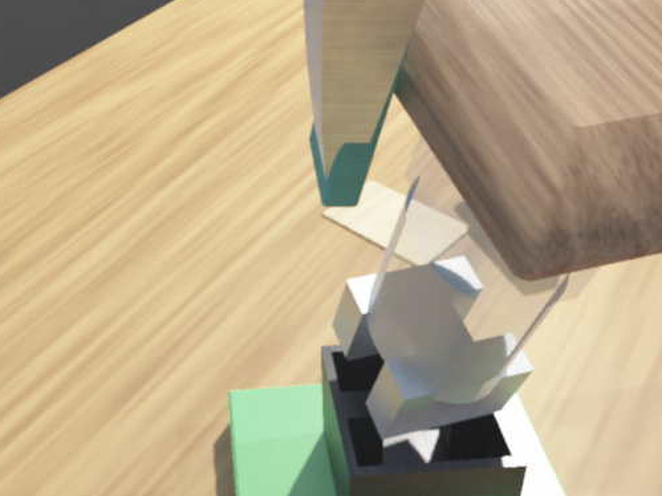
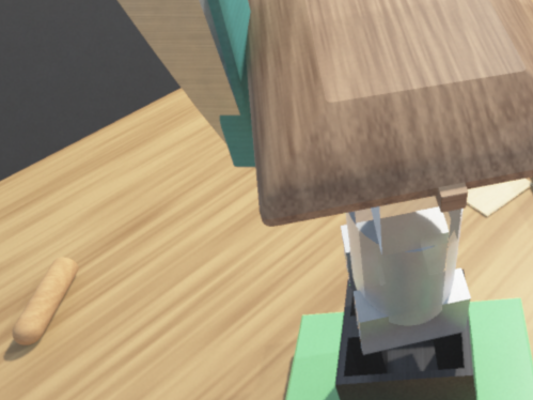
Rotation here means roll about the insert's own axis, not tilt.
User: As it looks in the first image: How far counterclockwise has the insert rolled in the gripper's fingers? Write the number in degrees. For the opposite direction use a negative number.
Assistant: 13
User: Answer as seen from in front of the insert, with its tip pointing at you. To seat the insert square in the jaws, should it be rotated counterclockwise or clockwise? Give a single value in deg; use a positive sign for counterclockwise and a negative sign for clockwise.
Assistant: 13
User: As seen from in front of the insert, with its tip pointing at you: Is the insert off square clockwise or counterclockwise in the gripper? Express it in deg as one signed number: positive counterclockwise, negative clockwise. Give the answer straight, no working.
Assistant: -13
